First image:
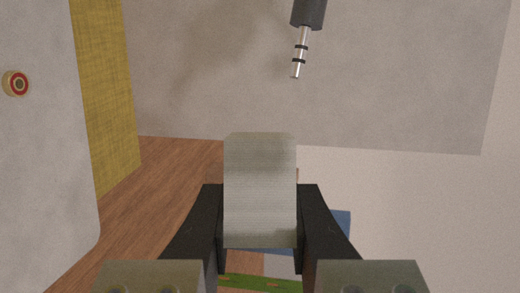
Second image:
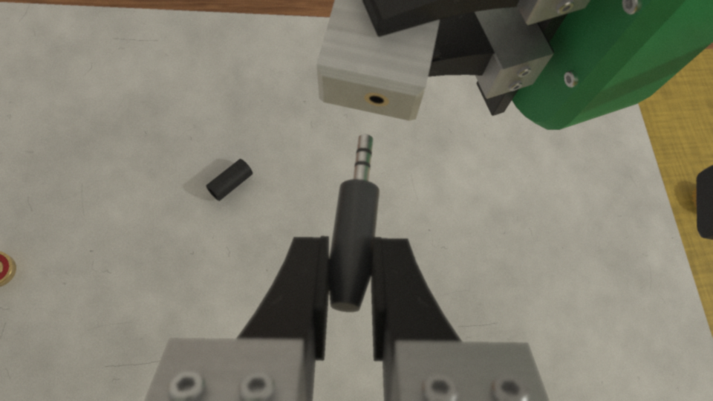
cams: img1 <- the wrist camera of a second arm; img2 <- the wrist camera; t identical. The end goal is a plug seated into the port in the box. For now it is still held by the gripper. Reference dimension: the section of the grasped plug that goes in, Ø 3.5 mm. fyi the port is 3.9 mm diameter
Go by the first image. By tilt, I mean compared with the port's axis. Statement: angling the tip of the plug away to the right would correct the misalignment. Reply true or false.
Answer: true
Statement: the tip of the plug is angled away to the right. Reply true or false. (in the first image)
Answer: false
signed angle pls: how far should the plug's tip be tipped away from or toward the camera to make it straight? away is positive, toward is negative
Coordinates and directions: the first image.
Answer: -5°
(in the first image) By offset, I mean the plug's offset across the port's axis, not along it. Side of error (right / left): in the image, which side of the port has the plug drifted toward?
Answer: Right
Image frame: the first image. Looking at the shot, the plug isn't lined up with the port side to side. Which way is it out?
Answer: Right
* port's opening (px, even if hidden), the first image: (263, 134)
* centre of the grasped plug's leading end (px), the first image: (295, 79)
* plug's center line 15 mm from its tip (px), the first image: (306, 22)
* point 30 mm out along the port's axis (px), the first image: (263, 21)
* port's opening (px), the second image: (376, 99)
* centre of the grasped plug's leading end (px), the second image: (366, 137)
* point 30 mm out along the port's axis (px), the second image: (350, 210)
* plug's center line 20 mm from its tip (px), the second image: (356, 214)
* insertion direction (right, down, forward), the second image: [0.22, -0.93, 0.30]
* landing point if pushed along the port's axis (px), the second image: (379, 82)
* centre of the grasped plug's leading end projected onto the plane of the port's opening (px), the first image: (295, 134)
